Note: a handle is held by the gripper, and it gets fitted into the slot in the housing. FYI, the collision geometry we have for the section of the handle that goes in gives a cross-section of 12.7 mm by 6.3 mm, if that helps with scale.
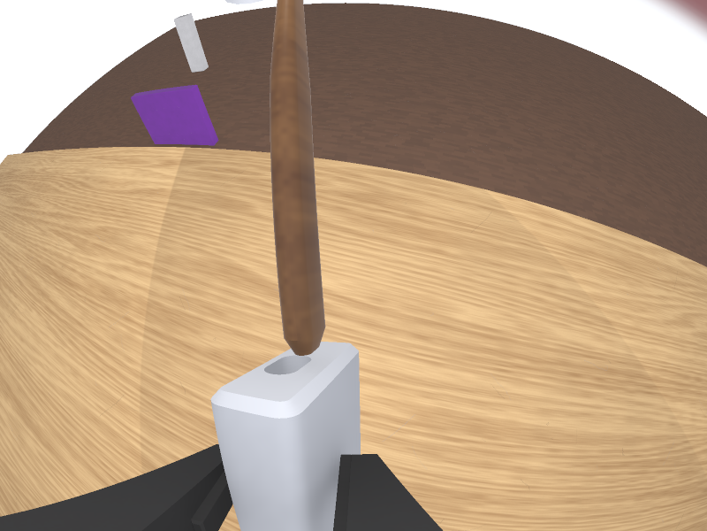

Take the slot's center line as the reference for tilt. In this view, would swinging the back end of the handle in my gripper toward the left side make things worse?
Yes

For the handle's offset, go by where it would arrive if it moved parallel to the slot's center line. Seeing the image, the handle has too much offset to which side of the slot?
The right

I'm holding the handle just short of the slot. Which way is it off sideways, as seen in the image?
Right.

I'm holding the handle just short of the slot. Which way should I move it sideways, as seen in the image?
Left.

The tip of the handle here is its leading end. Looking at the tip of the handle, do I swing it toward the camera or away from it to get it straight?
Toward
